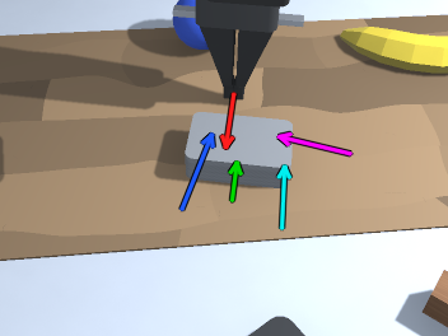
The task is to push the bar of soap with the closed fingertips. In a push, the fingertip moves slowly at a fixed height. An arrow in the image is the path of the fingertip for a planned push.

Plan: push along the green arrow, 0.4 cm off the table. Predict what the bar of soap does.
It slides along with almost no turn.
